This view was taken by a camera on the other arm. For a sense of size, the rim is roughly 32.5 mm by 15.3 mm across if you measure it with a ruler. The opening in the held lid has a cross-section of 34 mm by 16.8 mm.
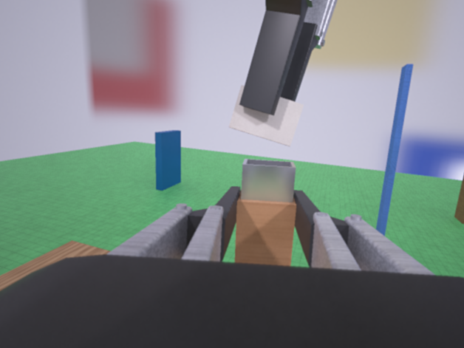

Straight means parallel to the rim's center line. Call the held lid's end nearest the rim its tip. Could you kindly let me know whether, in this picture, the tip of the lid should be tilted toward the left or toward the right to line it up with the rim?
The tip should be tilted toward the right.
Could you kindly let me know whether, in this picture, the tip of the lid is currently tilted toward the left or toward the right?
The tip is tilted toward the left.
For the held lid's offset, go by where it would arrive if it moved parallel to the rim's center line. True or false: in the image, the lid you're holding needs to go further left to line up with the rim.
False
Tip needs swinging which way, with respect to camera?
Away from the camera.
